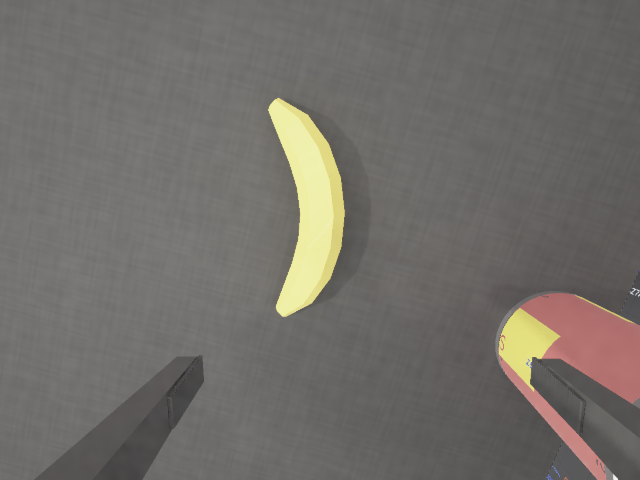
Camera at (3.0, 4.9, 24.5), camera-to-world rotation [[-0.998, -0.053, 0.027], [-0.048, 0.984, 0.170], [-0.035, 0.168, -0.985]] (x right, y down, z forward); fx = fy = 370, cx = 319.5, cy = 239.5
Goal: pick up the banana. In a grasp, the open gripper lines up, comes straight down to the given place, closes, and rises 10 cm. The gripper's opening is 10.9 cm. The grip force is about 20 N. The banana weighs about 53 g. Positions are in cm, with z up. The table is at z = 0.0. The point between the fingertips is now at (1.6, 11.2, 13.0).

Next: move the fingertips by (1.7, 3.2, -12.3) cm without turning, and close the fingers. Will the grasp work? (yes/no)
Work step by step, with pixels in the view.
Open fingertips: (240, 318) and (401, 318)
Their height above the table: 0.7 cm
Way in: clear.
The fingers overlap it by 0.4 cm from their tips.
They only catch its edge, so the first finger pushes it aside.
Answer: no

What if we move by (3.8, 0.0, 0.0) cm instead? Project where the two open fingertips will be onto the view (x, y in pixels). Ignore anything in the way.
(93, 361) and (413, 362)

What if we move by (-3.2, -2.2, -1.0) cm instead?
(301, 303) and (617, 302)

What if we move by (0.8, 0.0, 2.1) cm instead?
(150, 404) and (542, 408)
